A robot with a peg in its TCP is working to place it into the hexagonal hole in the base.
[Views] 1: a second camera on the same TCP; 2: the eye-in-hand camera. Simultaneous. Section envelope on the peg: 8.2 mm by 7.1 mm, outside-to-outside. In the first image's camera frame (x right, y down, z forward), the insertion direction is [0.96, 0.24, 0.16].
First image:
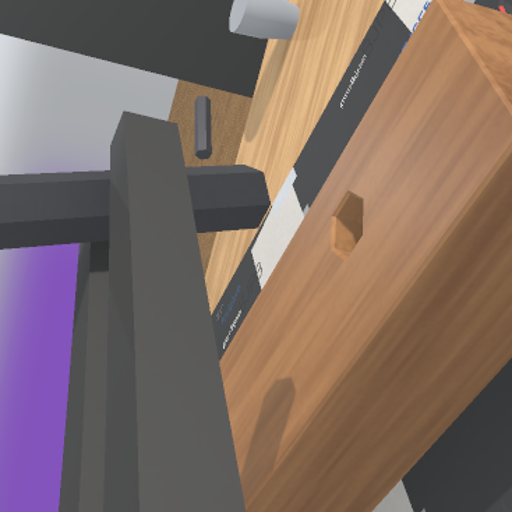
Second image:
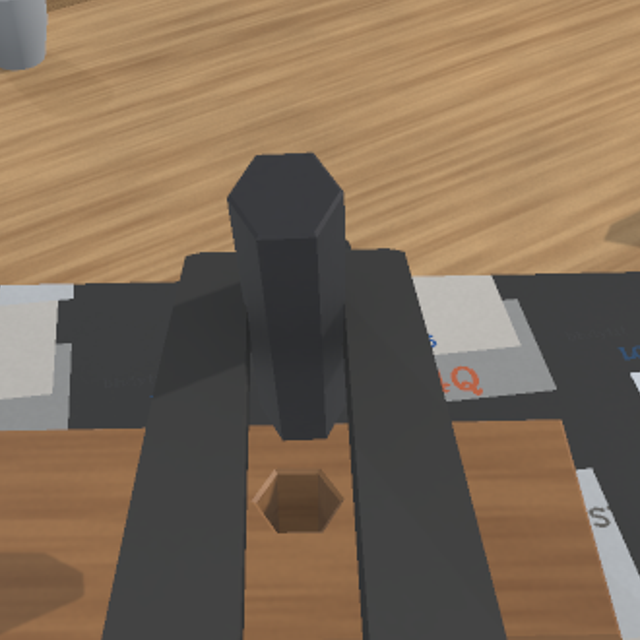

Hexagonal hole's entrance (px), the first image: (346, 225)
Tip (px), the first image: (253, 195)
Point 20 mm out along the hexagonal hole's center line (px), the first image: (199, 190)
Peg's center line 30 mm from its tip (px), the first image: (24, 210)
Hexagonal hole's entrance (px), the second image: (298, 499)
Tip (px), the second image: (303, 405)
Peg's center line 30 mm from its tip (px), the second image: (289, 243)
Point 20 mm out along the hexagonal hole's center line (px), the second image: (294, 356)
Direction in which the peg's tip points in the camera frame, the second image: [0.05, 0.57, 0.82]
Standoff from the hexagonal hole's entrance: 13.1 mm
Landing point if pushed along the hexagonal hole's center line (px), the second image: (305, 495)
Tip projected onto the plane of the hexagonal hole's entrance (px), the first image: (348, 218)
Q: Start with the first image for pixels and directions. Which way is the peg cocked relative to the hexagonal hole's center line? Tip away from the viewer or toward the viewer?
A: Away
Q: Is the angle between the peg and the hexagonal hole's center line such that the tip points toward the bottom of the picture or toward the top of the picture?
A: Up
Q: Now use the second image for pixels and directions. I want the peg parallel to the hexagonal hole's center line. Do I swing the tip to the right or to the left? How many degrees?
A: Left, 2°
